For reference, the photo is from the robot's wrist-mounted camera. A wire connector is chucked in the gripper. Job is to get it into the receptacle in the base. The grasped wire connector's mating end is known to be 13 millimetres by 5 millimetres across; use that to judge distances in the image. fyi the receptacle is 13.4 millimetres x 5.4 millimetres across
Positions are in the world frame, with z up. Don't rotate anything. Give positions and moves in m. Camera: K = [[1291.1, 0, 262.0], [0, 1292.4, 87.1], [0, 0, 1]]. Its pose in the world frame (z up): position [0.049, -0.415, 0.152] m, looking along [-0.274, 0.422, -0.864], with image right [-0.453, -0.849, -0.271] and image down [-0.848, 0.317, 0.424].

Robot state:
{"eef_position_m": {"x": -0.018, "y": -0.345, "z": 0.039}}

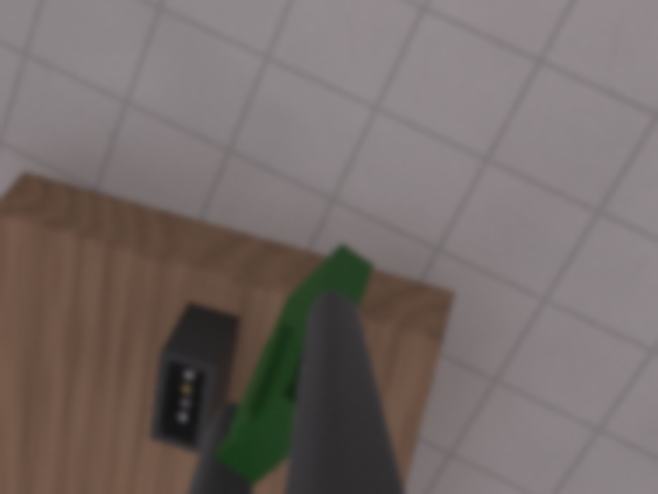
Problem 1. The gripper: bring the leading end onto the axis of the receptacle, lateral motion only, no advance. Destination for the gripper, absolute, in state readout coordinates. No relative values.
{"x": -0.030, "y": -0.316, "z": 0.039}
